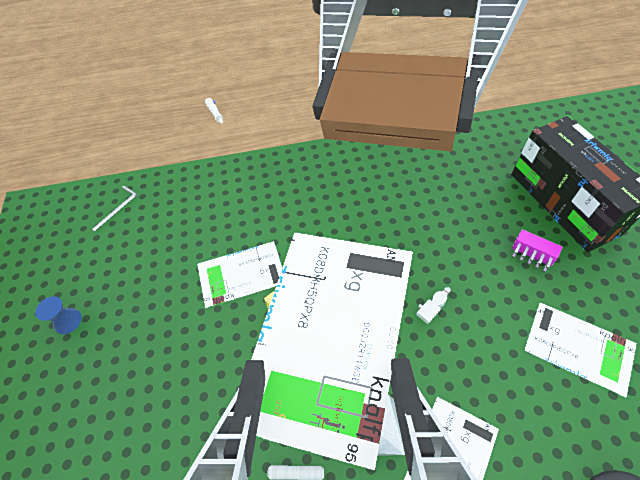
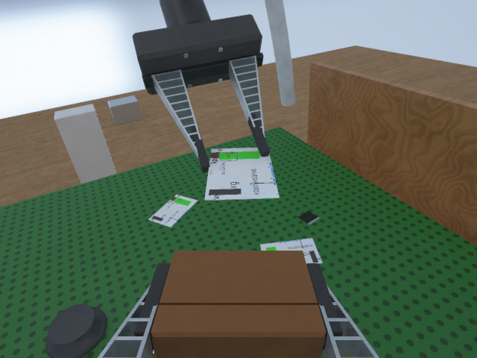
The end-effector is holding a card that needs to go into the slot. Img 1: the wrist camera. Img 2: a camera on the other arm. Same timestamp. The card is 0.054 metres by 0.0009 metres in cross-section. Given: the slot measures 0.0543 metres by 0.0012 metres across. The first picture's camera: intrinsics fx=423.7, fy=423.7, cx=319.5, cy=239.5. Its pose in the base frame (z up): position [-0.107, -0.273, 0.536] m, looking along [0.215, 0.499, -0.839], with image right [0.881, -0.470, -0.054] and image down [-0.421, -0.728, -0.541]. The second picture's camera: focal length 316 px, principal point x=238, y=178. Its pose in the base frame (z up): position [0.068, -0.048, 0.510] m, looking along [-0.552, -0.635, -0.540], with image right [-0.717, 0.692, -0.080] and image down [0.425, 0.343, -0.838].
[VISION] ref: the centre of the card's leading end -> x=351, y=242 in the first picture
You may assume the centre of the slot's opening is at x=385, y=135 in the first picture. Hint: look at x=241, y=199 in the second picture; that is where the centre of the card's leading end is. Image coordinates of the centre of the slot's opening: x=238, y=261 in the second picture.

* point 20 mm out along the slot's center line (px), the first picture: x=377, y=167
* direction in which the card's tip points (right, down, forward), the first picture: [0.25, -0.84, 0.48]
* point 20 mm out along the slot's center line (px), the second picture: x=238, y=239
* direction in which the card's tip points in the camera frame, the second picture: [0.02, 0.51, -0.86]
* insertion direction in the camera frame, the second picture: [0.00, 0.43, -0.90]
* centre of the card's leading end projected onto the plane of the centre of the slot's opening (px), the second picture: x=243, y=257
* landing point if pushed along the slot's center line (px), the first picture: x=380, y=130
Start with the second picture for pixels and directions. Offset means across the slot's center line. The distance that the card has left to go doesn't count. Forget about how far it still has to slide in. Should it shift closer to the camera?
No
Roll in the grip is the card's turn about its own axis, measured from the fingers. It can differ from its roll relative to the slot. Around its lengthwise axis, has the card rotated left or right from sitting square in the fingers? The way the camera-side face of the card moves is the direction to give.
right
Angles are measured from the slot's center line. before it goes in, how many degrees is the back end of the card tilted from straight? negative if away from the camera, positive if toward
+5.2°
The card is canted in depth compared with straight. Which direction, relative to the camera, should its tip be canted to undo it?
Toward the camera
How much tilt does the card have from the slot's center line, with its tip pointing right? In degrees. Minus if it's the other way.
0.8
